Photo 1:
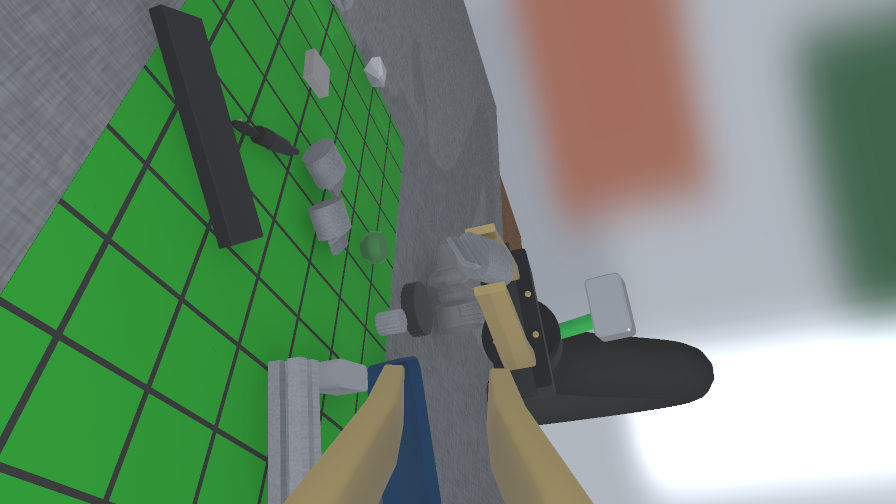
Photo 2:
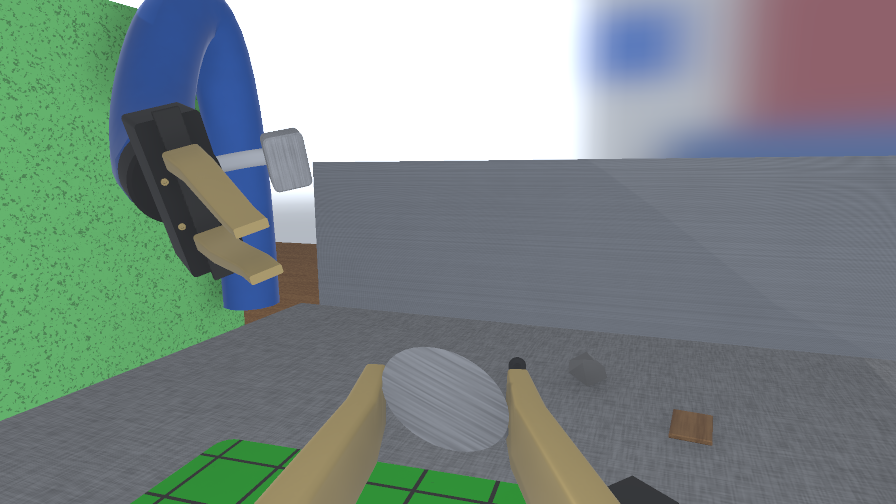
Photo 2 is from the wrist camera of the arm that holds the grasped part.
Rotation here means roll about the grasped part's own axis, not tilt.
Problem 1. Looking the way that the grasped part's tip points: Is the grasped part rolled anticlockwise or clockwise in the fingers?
Clockwise

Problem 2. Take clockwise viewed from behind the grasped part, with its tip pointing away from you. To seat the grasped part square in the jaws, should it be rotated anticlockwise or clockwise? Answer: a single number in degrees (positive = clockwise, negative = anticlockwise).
-26
